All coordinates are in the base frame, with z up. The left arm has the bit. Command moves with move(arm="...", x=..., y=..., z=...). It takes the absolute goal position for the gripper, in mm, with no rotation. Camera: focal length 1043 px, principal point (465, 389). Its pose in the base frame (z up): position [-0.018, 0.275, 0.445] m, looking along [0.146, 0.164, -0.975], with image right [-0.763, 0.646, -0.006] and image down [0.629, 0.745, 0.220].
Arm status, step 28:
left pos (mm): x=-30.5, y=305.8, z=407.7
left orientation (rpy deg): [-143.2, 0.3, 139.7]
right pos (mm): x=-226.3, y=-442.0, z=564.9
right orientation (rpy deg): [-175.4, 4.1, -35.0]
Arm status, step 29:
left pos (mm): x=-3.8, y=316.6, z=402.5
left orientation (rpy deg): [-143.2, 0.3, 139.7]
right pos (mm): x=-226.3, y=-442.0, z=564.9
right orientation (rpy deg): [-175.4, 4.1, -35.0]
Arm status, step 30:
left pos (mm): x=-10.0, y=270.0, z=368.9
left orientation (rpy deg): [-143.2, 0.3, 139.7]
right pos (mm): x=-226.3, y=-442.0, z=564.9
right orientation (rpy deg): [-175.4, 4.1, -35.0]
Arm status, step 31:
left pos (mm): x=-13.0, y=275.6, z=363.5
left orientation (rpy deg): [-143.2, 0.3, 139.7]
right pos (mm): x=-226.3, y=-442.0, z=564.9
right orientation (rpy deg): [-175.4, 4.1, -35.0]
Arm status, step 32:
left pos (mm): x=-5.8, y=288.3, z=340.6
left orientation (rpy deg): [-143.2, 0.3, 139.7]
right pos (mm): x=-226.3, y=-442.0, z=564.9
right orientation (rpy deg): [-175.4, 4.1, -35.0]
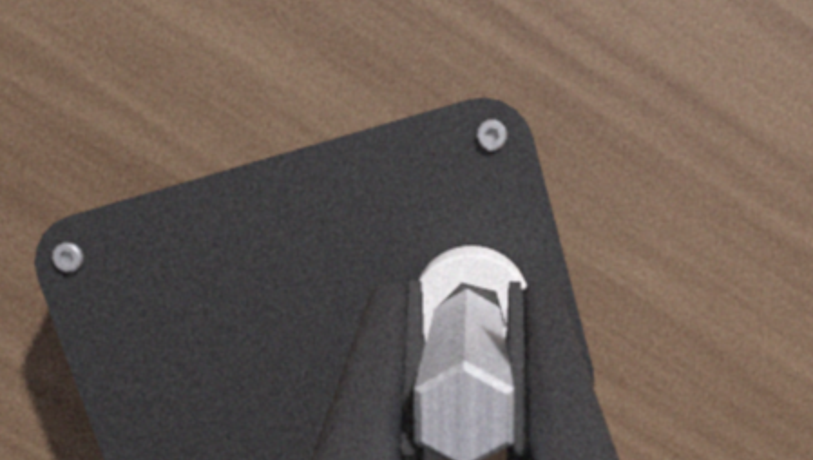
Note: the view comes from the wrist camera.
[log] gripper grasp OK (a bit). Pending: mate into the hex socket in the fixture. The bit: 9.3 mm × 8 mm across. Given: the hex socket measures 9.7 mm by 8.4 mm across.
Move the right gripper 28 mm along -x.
move(arm="right", x=-254.3, y=-442.0, z=564.9)
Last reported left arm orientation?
[-143.2, 0.3, 139.7]
